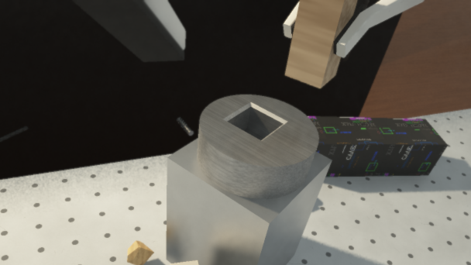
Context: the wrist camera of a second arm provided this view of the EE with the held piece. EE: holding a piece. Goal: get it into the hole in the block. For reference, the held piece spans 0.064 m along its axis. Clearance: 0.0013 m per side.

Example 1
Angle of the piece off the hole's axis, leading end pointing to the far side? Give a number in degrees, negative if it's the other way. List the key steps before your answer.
Leading end at (310, 75)
30 mm back along its center line: (321, 30)
If it were straight, that would be at (323, 31)
The difference has a component of 0.7 px to the far side
At about 0.6 px/mm, that's 0.7 / 0.6 = 1.2 mm
Its upper end leans asin(1.2 / 30) = 2° that way, so its leading end points to the near side
So: -2

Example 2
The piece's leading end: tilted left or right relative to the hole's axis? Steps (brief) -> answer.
Leading end at (310, 75)
30 mm back along its center line: (321, 30)
If it were straight, that would be at (323, 31)
The difference has a component of 1.8 px left
At about 1.6 px/mm, that's 1.8 / 1.6 = 1.1 mm
Its upper end leans asin(1.1 / 30) = 2° that way, so its leading end points right
So: Right

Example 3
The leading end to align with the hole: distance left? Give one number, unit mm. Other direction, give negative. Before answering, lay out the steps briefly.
Leading end at (310, 75), hole at (255, 120)
Gap along the axis ≈ 29.9 mm
Pushed straight in, it lands at (299, 113)
Its miss has a component of 40.7 px right
Scale that way ≈ 1.4 px/mm
Offset = 40.7 / 1.4 = 29.1 mm
So: +29.1

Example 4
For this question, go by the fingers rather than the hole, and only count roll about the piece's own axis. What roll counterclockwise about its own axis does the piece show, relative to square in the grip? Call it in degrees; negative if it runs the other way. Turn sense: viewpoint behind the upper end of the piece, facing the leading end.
+4

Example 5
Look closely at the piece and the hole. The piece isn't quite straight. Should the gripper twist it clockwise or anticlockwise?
clockwise

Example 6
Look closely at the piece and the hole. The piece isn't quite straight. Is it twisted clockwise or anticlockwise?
anticlockwise

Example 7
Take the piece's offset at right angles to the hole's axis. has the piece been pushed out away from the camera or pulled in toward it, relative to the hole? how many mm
pushed out away from the camera, 22.3 mm

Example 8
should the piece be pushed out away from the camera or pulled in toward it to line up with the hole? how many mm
pulled in toward the camera, 22.3 mm

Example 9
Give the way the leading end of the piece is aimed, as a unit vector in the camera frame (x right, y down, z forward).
[-0.11, 0.73, 0.67]

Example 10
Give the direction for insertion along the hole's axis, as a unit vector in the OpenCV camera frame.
[-0.14, 0.70, 0.70]
